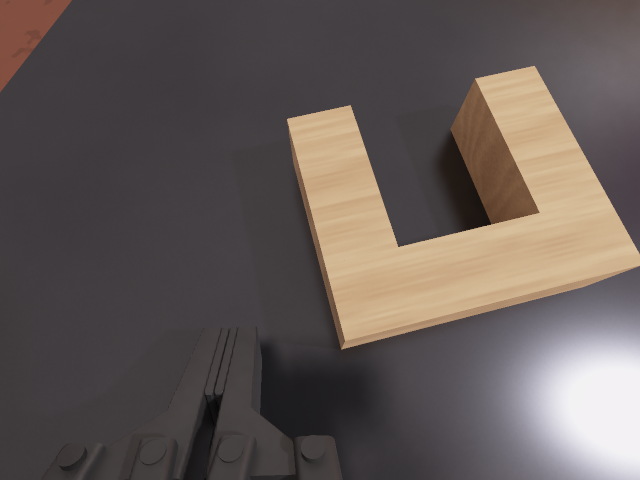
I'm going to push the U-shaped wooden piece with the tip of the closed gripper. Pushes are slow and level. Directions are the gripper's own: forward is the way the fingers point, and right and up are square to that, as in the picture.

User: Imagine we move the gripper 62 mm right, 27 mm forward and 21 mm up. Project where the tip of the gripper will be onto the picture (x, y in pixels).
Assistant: [443, 221]

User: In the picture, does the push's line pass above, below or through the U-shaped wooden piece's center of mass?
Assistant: Through it

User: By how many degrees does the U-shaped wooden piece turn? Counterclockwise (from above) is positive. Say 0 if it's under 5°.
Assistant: 0
